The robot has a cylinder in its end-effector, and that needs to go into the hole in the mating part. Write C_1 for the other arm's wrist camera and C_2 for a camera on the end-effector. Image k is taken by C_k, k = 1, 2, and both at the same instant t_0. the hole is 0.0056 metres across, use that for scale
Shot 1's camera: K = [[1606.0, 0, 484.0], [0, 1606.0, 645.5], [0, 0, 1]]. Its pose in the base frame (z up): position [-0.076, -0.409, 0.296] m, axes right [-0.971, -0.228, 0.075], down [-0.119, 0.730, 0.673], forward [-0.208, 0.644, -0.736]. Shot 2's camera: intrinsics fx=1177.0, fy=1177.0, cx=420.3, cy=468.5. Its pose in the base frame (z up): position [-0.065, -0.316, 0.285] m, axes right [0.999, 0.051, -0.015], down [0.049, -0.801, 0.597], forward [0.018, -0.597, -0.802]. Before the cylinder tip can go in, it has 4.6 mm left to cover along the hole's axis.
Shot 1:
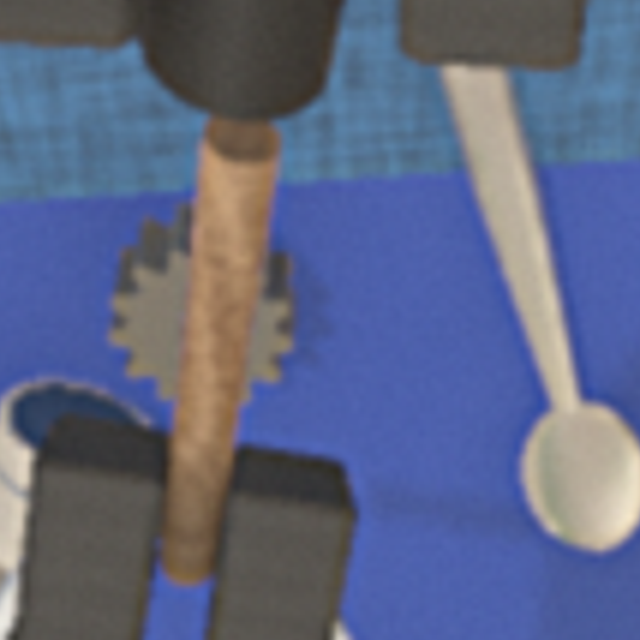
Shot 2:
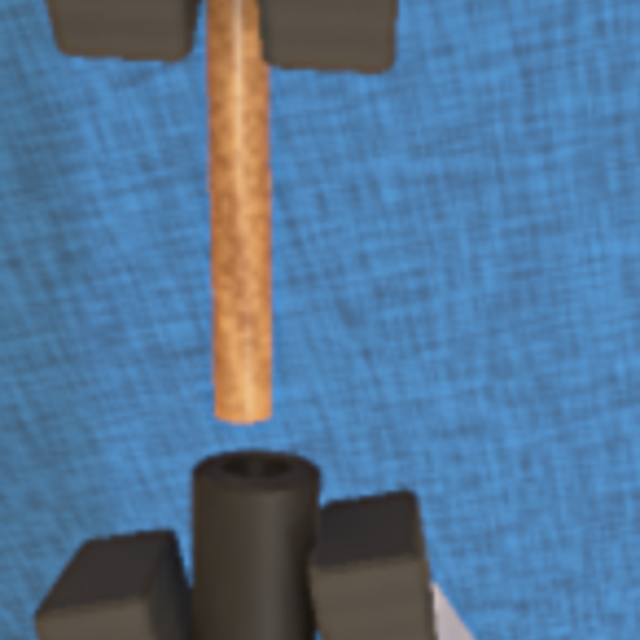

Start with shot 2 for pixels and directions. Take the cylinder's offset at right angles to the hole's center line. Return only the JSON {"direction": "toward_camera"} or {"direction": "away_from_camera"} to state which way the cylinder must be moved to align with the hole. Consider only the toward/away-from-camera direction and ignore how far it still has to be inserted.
{"direction": "away_from_camera"}
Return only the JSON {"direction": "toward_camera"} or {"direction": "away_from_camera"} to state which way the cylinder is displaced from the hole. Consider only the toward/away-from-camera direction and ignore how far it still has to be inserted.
{"direction": "toward_camera"}
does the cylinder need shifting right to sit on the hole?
yes
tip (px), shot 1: (242, 137)
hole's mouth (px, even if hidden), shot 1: (235, 57)
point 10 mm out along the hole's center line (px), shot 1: (217, 189)
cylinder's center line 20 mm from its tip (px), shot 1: (212, 367)
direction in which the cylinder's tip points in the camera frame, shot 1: [0.23, -0.50, -0.83]
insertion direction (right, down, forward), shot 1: [0.24, -0.47, -0.85]
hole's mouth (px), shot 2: (256, 467)
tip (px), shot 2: (243, 414)
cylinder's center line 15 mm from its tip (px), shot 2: (240, 219)
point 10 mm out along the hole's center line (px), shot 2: (258, 344)
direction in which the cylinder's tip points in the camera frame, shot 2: [-0.04, 0.94, 0.34]
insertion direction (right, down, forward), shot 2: [-0.05, 0.95, 0.30]
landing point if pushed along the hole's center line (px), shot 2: (242, 470)
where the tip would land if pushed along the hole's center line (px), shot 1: (252, 73)
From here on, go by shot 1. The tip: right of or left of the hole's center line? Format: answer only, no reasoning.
right
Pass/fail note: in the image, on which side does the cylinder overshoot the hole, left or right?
Right
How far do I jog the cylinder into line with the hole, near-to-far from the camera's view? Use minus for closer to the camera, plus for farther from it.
+1 mm
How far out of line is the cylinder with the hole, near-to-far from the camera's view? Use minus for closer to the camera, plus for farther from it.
-1 mm
